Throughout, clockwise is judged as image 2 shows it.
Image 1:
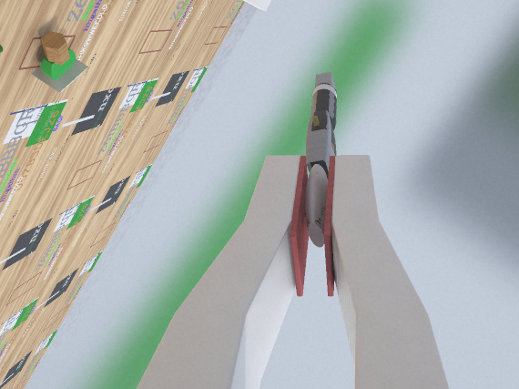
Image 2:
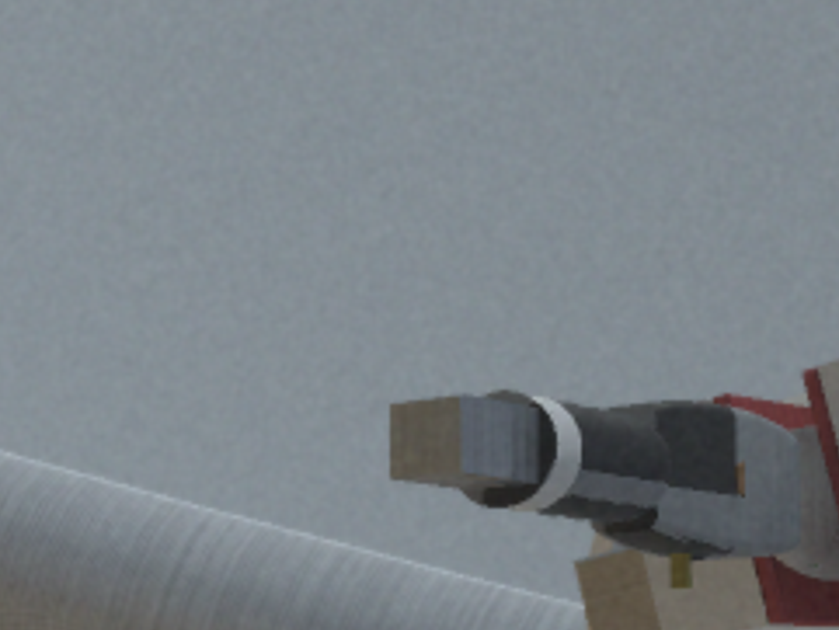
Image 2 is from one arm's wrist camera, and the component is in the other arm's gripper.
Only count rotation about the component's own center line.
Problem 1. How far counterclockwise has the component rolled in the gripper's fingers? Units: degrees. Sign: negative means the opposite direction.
-11

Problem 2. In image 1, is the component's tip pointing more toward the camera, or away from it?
Away
